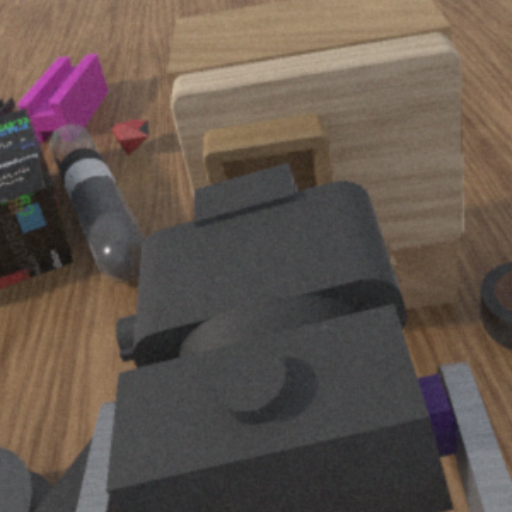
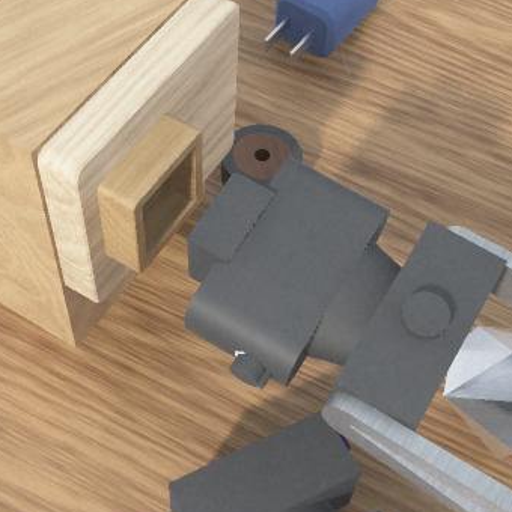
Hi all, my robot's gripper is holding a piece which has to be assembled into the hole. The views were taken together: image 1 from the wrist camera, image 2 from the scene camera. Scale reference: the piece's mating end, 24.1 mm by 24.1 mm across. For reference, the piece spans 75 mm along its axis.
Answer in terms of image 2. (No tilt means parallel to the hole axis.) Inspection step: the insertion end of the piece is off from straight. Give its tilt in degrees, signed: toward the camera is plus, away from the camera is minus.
4°

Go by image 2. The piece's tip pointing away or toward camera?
toward

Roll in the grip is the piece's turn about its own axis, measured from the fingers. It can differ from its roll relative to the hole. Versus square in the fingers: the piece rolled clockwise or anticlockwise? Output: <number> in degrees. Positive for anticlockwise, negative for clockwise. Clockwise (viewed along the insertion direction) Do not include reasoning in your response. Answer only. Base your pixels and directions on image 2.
+8

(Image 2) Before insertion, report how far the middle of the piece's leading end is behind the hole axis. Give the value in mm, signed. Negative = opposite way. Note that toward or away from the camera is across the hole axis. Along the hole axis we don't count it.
-9

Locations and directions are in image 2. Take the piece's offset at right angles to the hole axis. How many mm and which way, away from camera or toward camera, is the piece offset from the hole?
9 mm toward the camera.

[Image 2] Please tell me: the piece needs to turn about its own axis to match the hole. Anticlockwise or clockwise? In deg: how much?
Clockwise, 8 degrees

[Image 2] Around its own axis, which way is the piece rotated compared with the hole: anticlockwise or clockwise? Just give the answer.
Anticlockwise

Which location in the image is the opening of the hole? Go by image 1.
(273,195)

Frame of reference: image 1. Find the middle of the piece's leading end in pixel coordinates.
(254,210)

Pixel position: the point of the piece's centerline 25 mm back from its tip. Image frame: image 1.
(262,282)

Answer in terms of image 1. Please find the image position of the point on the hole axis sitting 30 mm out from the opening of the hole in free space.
(281,266)

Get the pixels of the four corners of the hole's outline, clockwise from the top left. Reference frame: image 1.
(222,165), (312,151), (322,223), (238,236)

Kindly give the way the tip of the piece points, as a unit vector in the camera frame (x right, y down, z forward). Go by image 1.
[-0.05, -0.56, 0.83]

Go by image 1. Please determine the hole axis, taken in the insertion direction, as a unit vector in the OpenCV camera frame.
[-0.02, -0.50, 0.87]

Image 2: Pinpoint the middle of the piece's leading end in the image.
(210,224)

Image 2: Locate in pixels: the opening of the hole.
(170,203)

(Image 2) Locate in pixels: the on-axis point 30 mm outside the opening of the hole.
(258,251)

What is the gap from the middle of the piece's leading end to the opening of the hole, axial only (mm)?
17 mm

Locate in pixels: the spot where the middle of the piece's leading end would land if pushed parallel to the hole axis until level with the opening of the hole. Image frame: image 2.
(160,198)

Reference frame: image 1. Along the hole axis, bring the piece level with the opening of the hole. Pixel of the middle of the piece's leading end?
(252,174)
